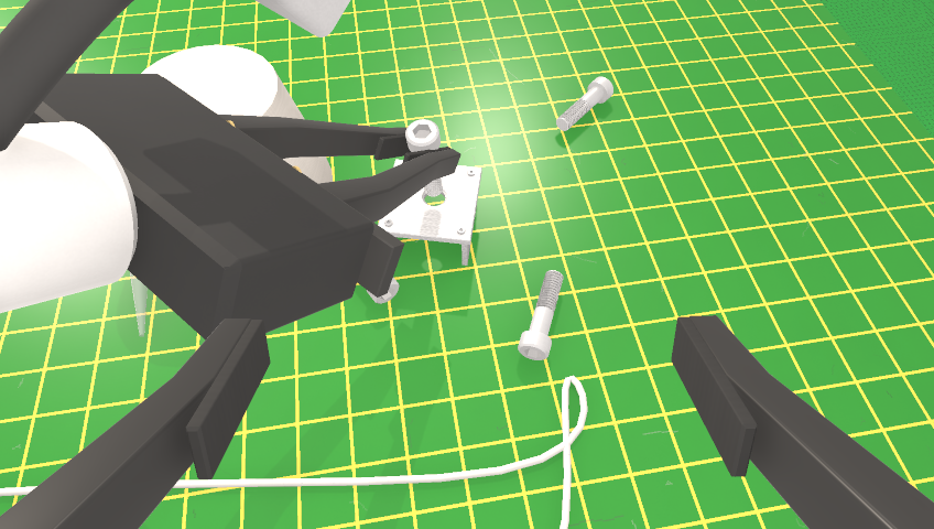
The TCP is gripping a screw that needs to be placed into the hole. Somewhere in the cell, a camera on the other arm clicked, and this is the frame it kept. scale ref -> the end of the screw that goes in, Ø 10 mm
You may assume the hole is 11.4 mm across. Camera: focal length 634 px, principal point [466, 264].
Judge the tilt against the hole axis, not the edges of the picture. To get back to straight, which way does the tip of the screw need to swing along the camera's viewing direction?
Toward the camera
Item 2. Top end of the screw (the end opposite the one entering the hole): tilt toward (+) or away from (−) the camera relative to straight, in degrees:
8°
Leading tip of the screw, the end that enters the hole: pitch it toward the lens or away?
Toward the lens
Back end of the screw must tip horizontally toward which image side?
Right
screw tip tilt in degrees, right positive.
4
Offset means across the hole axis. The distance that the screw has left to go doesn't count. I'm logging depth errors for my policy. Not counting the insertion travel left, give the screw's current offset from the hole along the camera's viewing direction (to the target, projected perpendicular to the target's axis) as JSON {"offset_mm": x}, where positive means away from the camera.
{"offset_mm": -3}
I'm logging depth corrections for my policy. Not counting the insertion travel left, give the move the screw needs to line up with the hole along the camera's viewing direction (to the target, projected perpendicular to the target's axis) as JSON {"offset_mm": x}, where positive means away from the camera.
{"offset_mm": 3}
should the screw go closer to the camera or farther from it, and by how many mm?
farther from the camera, 3 mm
